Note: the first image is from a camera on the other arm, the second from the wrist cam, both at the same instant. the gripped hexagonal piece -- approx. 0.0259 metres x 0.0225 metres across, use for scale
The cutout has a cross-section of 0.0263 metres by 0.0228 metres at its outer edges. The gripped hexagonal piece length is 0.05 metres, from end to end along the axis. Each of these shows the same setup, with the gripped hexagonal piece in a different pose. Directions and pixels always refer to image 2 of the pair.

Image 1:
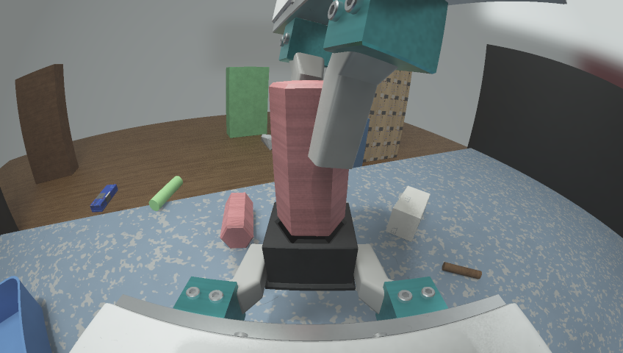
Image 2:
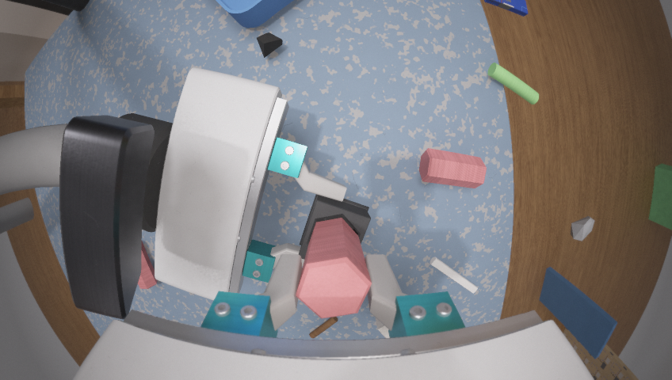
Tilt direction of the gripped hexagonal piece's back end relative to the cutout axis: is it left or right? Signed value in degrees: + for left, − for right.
0.0

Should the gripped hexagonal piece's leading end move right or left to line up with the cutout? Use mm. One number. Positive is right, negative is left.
+0.1

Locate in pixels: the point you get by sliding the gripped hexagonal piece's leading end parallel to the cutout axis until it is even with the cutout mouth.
[333, 238]

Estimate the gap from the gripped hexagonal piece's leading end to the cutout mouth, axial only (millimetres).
1.5 mm

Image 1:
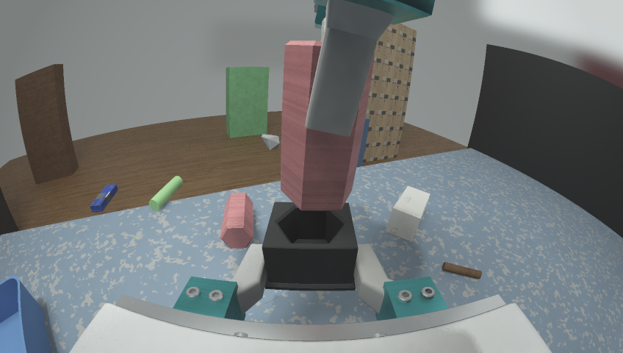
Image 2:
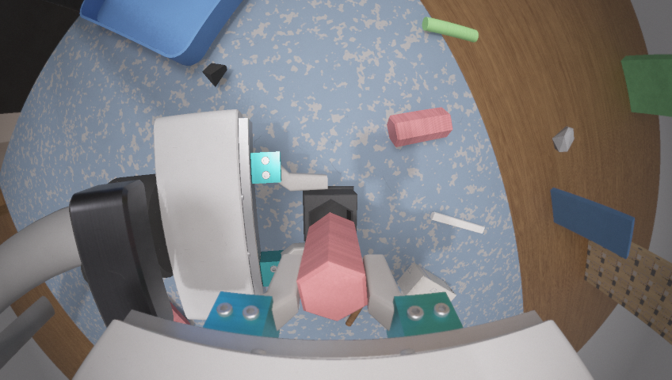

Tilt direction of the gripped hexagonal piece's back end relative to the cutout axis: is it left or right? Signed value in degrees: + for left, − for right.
+5.7

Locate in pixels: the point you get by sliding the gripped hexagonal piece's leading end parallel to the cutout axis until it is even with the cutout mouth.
[331, 227]

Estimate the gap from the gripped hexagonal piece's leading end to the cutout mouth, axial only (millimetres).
13.1 mm
